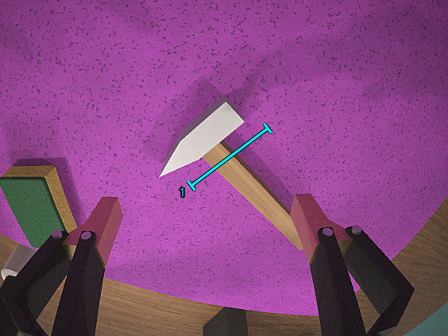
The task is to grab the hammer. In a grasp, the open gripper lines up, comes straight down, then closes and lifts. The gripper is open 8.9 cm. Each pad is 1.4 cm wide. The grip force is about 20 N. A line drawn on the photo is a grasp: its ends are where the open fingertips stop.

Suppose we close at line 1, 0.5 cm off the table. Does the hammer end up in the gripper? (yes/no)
yes
